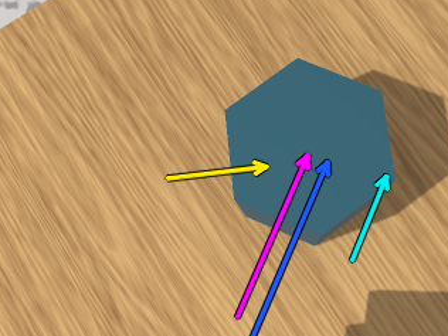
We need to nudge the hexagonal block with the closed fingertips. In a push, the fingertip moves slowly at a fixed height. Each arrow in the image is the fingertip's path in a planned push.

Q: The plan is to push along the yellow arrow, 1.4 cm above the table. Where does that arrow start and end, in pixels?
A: From (167, 178) to (266, 166)

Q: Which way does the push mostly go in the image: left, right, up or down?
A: right

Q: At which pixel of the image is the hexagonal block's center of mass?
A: (307, 160)

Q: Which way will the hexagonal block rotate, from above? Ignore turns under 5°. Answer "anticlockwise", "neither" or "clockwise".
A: neither
